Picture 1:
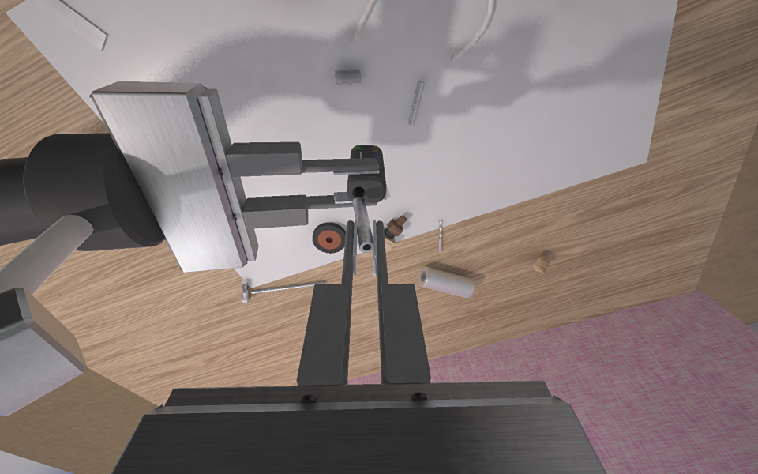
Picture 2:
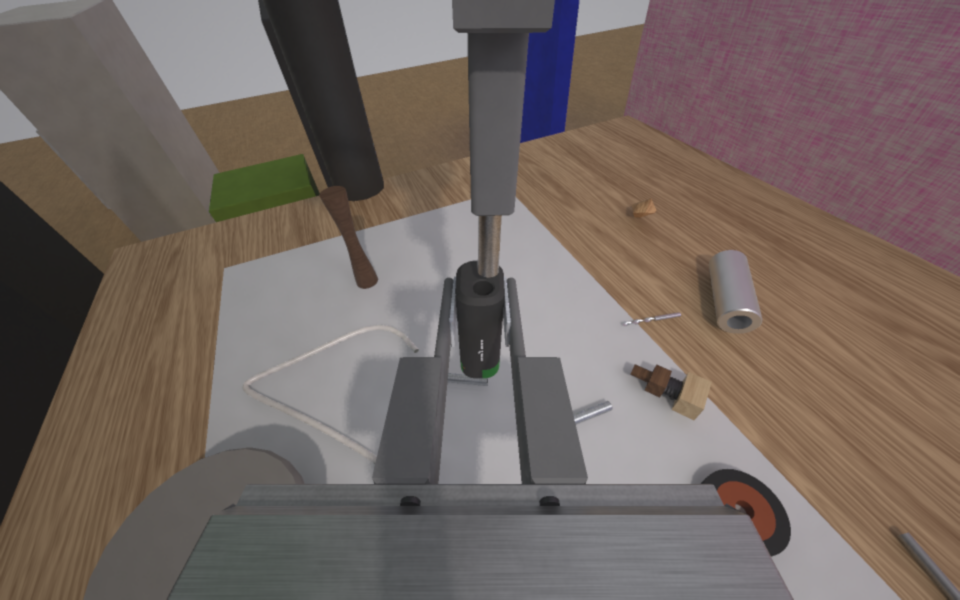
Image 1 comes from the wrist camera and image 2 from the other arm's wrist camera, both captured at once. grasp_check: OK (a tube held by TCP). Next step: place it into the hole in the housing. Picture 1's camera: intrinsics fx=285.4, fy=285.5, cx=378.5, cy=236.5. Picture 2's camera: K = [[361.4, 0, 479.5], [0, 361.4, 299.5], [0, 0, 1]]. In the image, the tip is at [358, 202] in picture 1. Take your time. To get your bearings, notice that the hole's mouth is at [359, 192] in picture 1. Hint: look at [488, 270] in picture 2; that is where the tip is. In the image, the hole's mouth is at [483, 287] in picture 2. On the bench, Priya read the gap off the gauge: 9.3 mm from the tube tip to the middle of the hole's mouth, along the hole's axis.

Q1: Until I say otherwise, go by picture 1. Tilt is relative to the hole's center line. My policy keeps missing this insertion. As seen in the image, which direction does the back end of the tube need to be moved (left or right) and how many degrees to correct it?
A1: Left, 7 degrees
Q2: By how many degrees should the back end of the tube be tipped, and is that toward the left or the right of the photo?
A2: 7°, toward the left.
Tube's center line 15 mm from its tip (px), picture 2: [489, 239]
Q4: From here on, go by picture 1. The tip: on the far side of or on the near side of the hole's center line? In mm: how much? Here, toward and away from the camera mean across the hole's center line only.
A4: Far side, 2.0 mm
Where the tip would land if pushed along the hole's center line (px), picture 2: [487, 286]
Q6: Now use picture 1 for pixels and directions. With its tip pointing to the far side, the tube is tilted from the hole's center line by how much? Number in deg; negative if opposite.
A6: -1
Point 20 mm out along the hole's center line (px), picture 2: [483, 250]
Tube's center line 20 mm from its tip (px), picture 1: [361, 218]
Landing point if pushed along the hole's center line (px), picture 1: [359, 195]
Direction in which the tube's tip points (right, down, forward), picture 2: [-0.01, 0.76, 0.65]
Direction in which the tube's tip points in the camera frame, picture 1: [-0.15, -0.63, 0.77]
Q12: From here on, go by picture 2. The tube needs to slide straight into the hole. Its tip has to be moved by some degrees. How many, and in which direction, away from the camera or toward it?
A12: 7 degrees, away from the camera.
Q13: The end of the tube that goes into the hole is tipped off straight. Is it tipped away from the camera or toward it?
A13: toward
